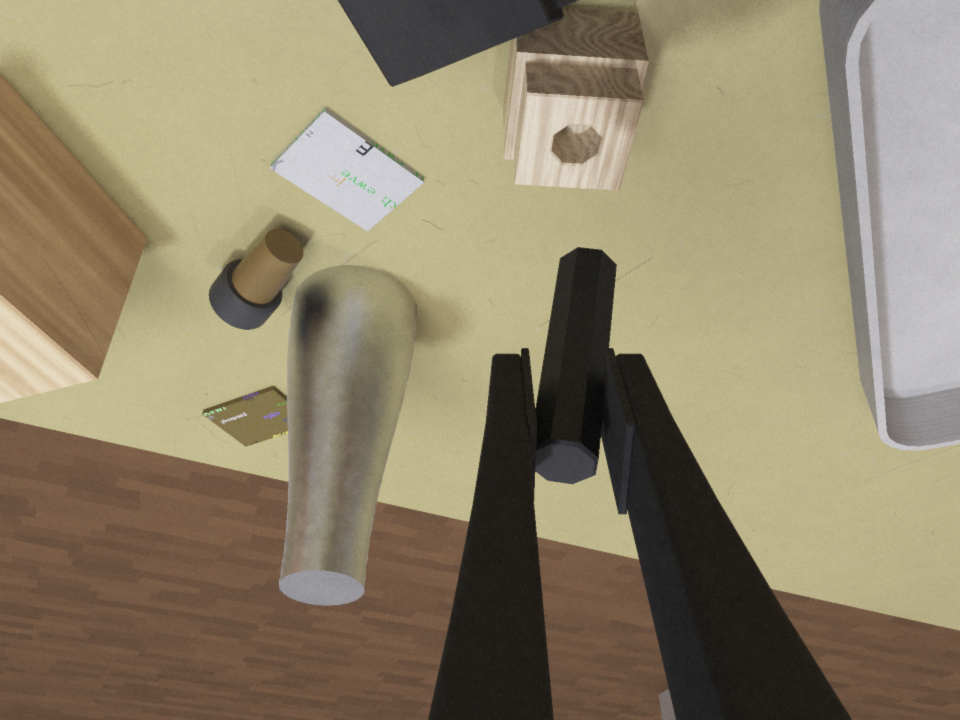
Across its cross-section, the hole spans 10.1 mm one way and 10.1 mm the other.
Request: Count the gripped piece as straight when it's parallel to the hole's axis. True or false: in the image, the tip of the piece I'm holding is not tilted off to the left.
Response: True

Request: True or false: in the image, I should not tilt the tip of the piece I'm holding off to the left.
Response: False

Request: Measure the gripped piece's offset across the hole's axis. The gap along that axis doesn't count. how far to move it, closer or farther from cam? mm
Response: farther, 7 mm

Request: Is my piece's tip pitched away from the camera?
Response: Yes.
